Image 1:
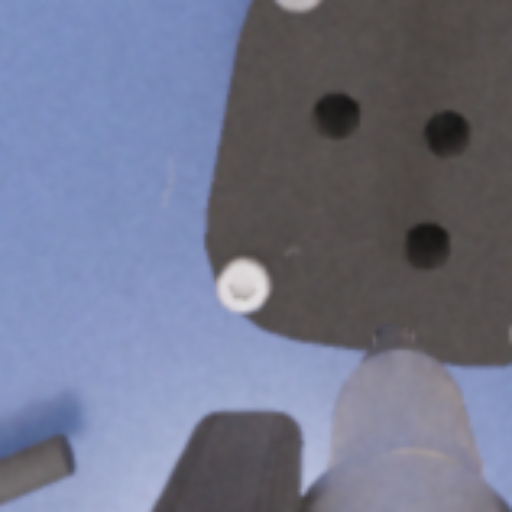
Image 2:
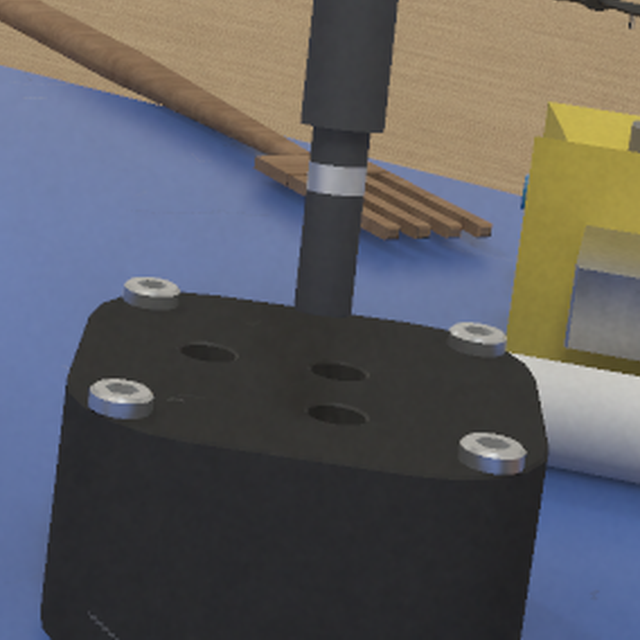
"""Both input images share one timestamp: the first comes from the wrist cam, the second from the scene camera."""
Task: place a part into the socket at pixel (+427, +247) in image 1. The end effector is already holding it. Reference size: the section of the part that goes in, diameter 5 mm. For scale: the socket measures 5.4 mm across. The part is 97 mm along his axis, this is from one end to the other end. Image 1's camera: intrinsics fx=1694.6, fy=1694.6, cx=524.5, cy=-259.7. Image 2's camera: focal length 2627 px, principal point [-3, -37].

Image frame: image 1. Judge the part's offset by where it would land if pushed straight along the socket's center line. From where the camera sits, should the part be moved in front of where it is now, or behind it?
in front
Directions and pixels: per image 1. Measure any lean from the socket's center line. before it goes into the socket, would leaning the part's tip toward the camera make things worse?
no
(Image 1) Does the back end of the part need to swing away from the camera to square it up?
Yes
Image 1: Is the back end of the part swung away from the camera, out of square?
No
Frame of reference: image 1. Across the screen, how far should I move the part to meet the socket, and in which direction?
4 mm to the right
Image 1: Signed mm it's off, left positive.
4 mm
